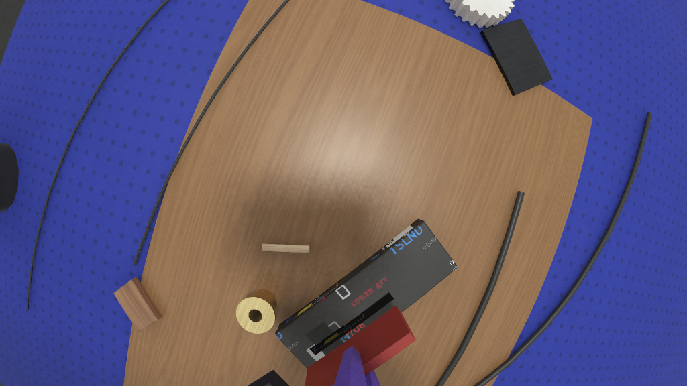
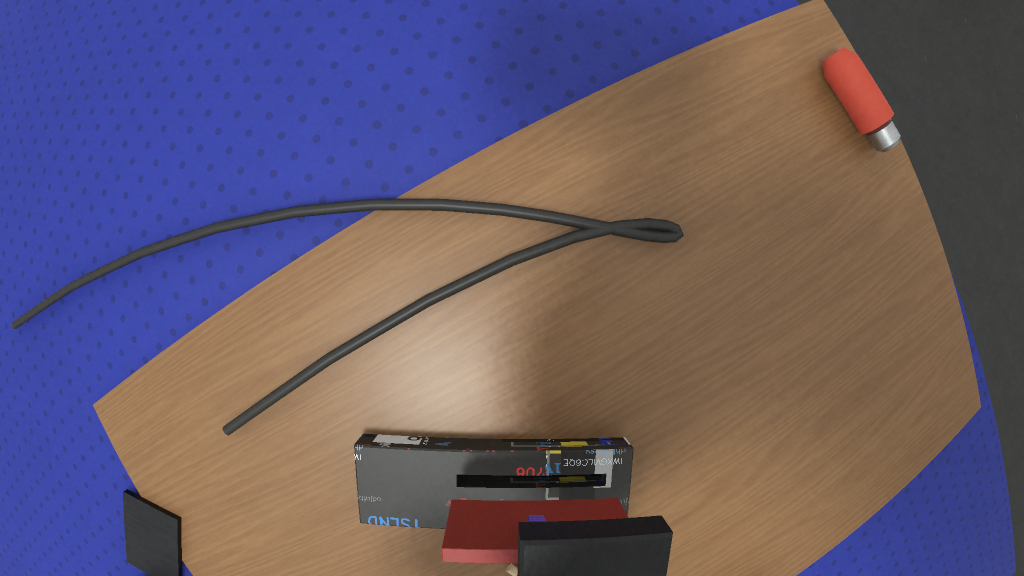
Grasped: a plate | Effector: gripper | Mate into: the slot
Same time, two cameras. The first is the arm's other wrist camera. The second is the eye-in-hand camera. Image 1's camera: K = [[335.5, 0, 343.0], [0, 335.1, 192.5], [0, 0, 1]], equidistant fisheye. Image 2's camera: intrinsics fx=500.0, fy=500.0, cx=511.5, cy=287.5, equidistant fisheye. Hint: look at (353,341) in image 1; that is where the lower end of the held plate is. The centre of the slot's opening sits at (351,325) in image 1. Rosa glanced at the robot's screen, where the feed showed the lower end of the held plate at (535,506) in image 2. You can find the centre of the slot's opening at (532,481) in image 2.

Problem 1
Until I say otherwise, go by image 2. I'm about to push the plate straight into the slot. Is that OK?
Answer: Yes. It's lined up and straight, so slide it straight in.
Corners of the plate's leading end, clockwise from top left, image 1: (307,366), (395,305), (401,311), (313,372)
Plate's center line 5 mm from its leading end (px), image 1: (353,345)
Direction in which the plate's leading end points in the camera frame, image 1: [-0.03, -0.02, 1.00]
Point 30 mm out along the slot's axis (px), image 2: (537,514)
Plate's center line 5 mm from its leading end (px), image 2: (536,512)
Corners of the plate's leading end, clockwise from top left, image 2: (451,499), (617,497), (616,509), (452,511)
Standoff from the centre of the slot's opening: 22.8 mm
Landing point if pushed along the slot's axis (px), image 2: (531,481)
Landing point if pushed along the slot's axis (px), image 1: (351,324)
